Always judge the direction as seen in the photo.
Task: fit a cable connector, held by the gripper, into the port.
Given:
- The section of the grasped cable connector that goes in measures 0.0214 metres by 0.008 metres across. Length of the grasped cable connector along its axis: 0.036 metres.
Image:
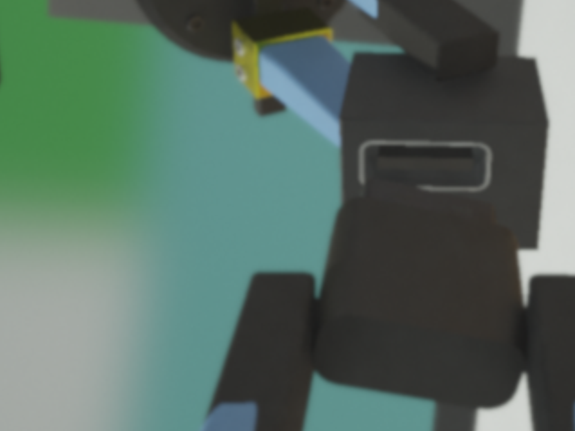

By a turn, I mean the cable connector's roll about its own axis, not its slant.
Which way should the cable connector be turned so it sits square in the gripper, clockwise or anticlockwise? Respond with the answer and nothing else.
anticlockwise
